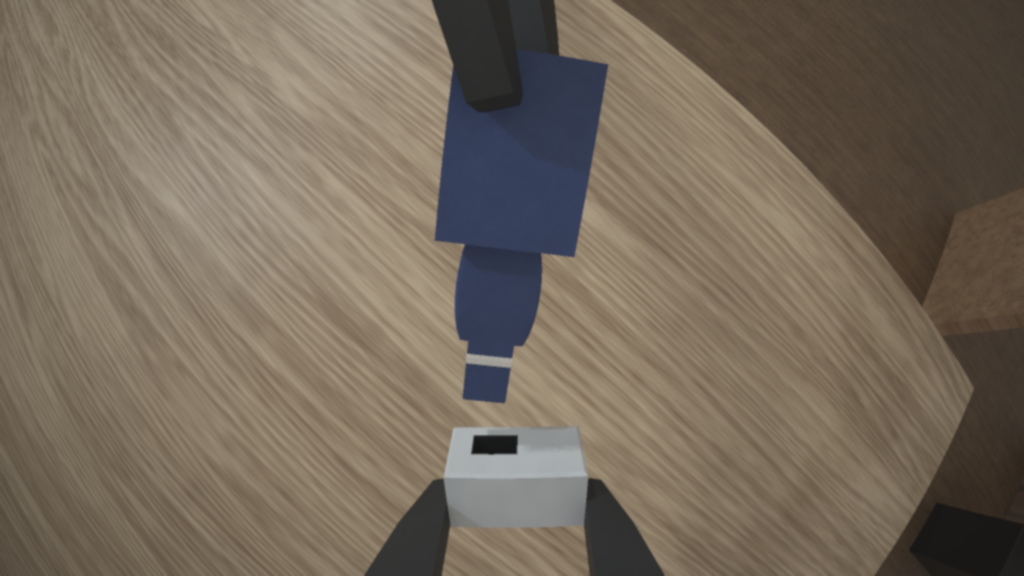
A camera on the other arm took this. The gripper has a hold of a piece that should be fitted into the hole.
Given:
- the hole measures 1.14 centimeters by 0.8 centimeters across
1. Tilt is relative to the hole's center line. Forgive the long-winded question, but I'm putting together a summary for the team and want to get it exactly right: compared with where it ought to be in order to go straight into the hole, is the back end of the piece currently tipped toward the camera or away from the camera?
Toward

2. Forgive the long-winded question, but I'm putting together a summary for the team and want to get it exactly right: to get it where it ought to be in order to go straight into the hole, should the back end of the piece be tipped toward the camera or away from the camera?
Away

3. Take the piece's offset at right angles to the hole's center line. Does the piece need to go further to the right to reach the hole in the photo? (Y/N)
Y

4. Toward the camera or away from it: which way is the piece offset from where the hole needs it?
Away

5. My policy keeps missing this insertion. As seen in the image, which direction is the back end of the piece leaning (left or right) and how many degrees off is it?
Right, 9 degrees

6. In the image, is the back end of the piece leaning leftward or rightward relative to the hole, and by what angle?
Rightward, 9°

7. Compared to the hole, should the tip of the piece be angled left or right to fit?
Right.

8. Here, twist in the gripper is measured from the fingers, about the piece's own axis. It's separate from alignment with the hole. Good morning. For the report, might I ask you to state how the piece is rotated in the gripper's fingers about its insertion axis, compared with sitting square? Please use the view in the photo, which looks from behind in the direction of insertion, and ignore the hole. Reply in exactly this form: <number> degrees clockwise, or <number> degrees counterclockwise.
23 degrees counterclockwise

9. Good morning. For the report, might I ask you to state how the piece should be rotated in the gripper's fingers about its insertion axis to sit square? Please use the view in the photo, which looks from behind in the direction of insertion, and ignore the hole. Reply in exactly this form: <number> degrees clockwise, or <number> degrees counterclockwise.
23 degrees clockwise

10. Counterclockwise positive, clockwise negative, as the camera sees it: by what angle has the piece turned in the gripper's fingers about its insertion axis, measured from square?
23°
